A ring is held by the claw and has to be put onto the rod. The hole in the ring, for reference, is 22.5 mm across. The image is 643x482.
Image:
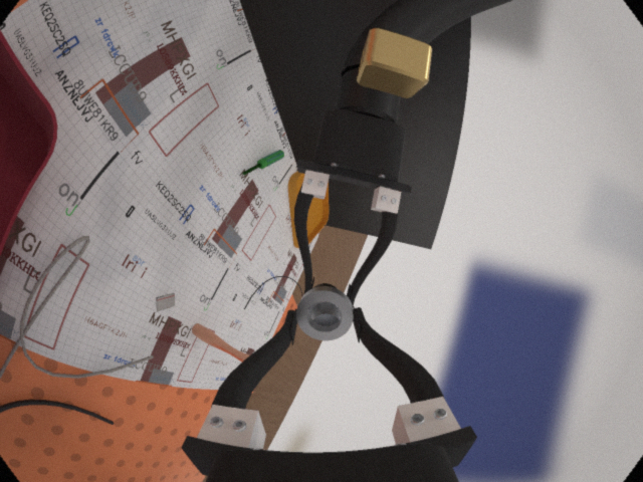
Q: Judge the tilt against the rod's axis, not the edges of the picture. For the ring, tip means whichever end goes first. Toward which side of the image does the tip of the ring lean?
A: Right

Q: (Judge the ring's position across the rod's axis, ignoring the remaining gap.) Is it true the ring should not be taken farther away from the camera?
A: No

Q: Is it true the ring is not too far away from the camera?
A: Yes

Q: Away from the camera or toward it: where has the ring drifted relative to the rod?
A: Toward it
